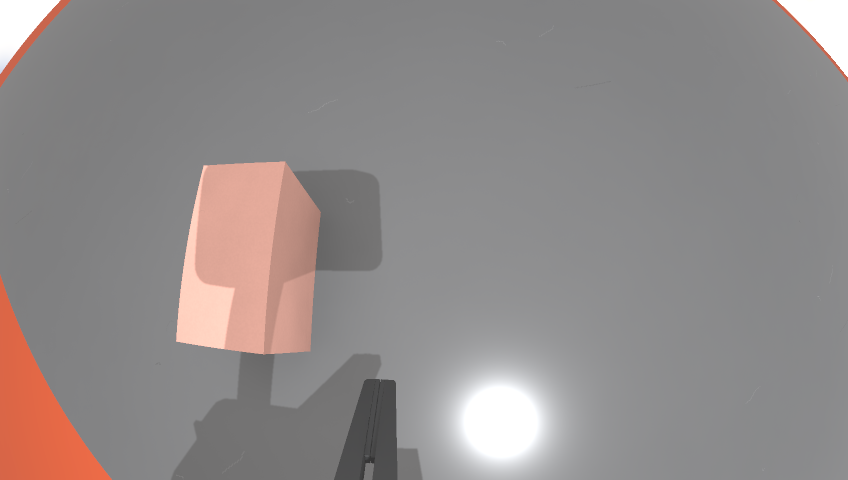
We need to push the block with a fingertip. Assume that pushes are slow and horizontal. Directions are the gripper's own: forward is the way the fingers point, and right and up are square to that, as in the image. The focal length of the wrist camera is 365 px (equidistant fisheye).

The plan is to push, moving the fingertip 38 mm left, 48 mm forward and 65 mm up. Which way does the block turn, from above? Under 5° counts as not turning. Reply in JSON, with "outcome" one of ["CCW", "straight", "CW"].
{"outcome": "CCW"}
